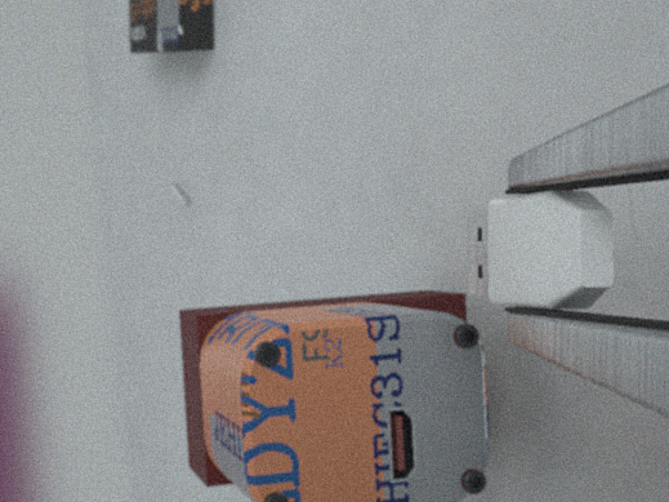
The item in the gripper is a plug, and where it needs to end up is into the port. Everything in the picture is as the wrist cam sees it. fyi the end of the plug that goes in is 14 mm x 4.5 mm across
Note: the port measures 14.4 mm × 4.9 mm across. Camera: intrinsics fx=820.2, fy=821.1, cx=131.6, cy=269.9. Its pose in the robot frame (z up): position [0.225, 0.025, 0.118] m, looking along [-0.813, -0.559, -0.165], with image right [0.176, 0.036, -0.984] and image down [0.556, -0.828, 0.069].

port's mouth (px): (402, 444)
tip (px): (479, 253)
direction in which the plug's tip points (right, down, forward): [-0.10, 0.00, 1.00]
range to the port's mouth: 18.3 cm
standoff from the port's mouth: 29.5 mm
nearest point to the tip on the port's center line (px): (486, 483)
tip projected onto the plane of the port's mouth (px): (396, 253)
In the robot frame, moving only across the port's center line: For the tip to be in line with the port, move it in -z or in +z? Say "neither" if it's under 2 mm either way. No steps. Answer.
neither
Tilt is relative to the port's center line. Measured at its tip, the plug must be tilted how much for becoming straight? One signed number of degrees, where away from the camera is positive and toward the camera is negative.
-4.3°
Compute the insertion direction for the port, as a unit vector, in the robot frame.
[-0.84, -0.54, 0.00]
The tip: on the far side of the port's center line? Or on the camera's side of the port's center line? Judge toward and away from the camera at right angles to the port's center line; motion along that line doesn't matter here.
camera's side
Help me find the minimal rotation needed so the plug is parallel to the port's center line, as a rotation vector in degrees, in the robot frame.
[-2, 3, -2]
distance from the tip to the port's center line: 39.8 mm
